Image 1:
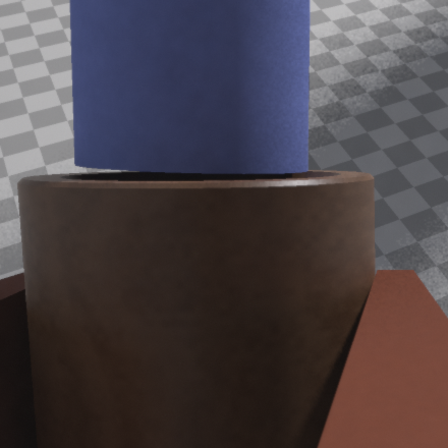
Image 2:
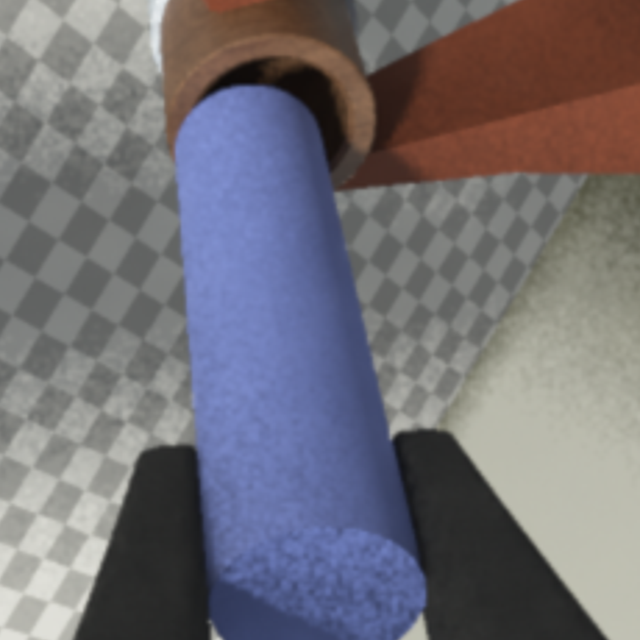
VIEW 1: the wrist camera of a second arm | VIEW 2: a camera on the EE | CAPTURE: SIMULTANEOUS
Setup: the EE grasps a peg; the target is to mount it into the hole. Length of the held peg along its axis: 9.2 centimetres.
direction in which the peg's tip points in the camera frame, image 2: [-0.05, -0.61, 0.79]

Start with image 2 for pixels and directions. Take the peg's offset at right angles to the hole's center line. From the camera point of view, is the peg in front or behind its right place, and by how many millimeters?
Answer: Behind, 3 mm

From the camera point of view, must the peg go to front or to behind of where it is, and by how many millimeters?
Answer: To front, 3 mm

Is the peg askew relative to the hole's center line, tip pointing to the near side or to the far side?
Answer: far side

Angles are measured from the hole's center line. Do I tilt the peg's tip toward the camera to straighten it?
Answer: Yes.
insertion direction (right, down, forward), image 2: [-0.05, -0.64, 0.77]
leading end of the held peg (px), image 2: (248, 150)
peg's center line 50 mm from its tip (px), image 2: (278, 350)
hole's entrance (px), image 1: (207, 174)
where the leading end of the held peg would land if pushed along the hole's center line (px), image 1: (196, 173)
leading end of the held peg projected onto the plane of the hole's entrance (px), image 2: (248, 148)
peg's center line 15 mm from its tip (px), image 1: (195, 20)
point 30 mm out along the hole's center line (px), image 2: (292, 244)
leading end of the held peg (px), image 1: (196, 167)
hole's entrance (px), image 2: (271, 129)
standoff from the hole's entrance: 1 mm

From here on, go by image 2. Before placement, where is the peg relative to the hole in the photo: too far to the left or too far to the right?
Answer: It's too far to the left.

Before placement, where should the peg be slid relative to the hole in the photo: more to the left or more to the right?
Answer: It should be slid more to the right.
